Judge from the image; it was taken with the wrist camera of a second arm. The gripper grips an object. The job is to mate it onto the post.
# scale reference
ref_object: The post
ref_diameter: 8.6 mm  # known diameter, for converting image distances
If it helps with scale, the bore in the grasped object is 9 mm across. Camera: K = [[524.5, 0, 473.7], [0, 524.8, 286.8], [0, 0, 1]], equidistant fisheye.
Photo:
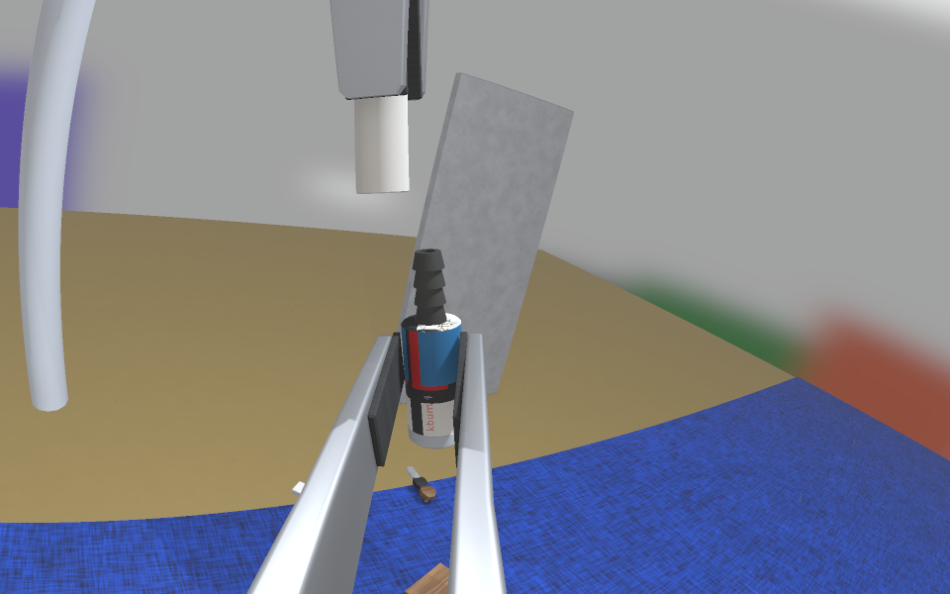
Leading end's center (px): (382, 192)
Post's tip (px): (427, 250)
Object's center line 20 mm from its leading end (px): (381, 111)
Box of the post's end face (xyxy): [414, 248, 440, 253]
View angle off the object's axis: 89 deg
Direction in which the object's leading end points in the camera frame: [0.02, 0.98, 0.20]
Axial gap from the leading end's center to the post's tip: 15.8 mm
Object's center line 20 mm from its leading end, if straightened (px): (379, 111)
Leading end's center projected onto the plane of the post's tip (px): (385, 256)
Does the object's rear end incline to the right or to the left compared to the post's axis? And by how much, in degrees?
Right, 1 deg
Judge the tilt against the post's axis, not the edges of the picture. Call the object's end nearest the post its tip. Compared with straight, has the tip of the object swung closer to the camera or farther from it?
closer
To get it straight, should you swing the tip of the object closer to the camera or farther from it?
farther
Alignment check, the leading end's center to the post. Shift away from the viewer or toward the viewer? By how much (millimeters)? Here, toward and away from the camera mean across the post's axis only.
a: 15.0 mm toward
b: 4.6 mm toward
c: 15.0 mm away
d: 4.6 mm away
d
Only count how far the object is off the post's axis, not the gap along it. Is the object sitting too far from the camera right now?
No
